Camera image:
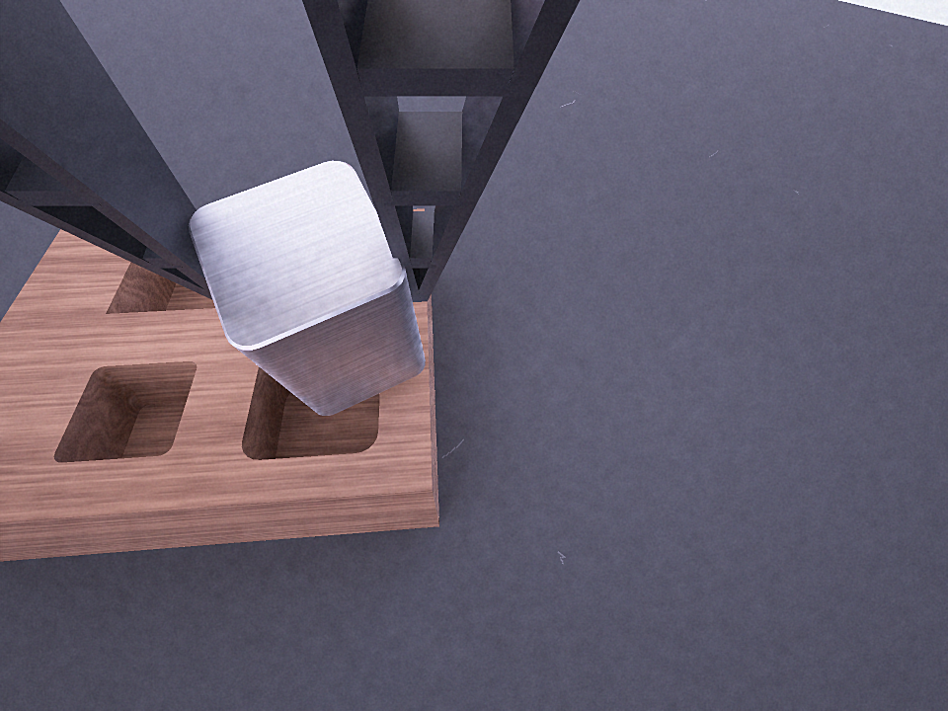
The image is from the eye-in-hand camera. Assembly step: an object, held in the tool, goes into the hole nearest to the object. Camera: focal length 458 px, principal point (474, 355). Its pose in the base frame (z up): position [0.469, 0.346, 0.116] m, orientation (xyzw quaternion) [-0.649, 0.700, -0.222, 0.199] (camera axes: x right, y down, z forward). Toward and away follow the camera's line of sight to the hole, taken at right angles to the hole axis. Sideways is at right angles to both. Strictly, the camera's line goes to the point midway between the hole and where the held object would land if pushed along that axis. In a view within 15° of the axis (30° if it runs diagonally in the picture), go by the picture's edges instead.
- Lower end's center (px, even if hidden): (353, 345)
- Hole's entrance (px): (316, 396)
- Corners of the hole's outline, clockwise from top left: (262, 348), (382, 341), (377, 451), (237, 461)
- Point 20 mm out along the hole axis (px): (286, 342)
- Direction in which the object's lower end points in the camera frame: [-0.02, 0.36, 0.93]
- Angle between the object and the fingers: 3 deg
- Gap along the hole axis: 4 mm
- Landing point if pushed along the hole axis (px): (357, 355)
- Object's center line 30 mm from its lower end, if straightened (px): (317, 243)
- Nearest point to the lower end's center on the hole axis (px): (310, 387)
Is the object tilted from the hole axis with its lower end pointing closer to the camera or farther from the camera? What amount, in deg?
Farther, 12 deg
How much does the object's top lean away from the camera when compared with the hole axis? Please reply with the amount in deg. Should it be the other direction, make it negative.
-12
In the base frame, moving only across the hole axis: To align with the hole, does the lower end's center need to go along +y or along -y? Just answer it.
+y
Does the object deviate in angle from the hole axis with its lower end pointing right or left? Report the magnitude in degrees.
Right, 6 deg
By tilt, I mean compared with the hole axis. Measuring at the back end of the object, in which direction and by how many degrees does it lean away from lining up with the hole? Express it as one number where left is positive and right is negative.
+6°
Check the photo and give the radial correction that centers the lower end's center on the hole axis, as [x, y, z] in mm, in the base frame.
[-10.4, 8.3, 0.0]
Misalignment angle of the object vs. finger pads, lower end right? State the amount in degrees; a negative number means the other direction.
-1
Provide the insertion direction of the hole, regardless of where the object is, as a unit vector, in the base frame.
[0.00, 0.00, -1.00]
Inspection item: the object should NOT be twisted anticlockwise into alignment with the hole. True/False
True
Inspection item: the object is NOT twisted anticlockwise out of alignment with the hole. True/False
False
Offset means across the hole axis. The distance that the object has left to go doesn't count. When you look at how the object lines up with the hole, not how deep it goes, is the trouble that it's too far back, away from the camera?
Yes
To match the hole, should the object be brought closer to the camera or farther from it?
Closer
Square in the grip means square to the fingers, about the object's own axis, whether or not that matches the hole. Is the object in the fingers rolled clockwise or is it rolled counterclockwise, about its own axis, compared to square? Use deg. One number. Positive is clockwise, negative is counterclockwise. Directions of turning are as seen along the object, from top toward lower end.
-27
